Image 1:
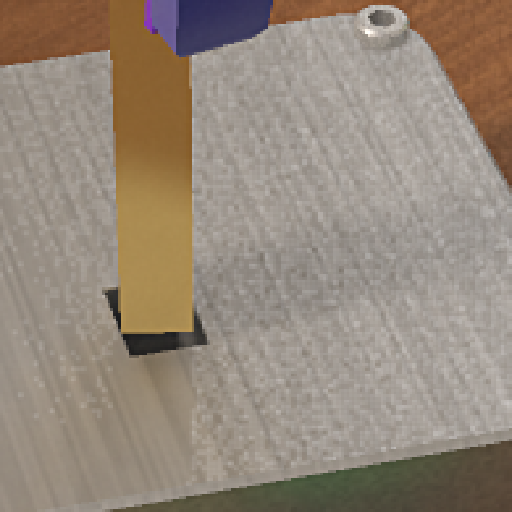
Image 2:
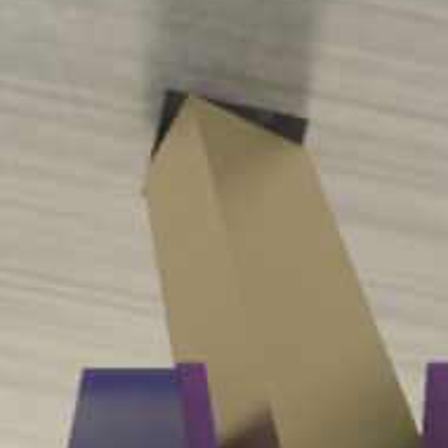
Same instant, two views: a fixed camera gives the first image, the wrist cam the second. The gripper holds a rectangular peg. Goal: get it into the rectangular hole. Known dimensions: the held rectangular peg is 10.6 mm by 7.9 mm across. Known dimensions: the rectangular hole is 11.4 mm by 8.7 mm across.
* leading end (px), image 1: (157, 297)
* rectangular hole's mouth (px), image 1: (155, 316)
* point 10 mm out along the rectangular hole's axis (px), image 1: (158, 245)
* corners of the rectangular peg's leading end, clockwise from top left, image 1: (121, 263), (193, 261), (193, 331), (120, 333)
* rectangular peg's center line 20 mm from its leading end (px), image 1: (154, 164)
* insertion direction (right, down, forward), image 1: [0.02, 0.67, 0.75]
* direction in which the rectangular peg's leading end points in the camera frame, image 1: [0.07, 0.59, 0.81]
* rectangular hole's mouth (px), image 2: (225, 157)
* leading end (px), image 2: (224, 164)
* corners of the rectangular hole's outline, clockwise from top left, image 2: (167, 90), (308, 119), (281, 222), (143, 194)
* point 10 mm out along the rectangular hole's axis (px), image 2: (229, 194)
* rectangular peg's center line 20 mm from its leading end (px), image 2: (254, 270)
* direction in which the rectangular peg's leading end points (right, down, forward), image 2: [-0.04, -0.47, 0.88]
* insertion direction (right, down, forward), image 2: [0.03, -0.39, 0.92]
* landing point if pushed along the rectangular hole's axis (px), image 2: (223, 155)
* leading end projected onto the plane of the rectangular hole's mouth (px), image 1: (156, 315)
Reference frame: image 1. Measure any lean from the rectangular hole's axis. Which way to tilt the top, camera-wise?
Away from the camera.
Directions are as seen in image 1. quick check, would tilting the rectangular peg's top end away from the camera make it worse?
no
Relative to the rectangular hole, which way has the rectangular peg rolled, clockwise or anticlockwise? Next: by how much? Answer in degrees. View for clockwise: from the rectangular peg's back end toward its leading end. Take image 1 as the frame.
15.5° clockwise
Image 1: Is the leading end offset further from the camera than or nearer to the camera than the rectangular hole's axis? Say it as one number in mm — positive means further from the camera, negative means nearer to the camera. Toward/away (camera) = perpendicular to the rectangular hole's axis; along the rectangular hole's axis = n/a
0.2
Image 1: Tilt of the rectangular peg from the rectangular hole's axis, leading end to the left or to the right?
right
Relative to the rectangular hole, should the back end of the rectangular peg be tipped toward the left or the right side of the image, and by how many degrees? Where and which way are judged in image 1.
Toward the right side, 2.5 degrees
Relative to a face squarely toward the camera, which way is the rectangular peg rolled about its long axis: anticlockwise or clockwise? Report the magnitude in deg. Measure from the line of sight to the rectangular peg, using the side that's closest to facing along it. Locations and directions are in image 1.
1.0° clockwise
